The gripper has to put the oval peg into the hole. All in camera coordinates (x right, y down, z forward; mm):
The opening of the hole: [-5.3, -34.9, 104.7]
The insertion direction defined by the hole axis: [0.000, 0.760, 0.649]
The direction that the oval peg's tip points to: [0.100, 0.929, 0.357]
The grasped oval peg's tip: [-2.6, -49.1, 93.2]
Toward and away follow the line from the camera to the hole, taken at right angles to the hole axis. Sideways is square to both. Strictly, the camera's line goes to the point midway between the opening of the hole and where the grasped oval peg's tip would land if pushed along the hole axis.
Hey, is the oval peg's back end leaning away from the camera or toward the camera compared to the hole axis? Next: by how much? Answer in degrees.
Away, 20°
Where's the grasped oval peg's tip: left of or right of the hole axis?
Right
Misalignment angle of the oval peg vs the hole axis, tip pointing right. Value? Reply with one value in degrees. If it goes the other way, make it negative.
5
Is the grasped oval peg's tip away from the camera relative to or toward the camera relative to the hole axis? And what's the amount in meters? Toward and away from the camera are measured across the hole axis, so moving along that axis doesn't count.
Away, 0.0003 m
